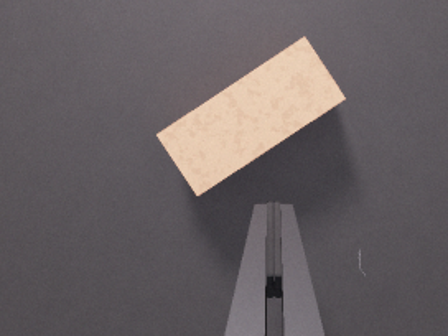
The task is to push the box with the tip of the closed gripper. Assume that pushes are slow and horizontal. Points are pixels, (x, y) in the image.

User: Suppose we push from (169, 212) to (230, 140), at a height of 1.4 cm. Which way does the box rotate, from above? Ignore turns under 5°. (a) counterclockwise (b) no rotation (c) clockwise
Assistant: b
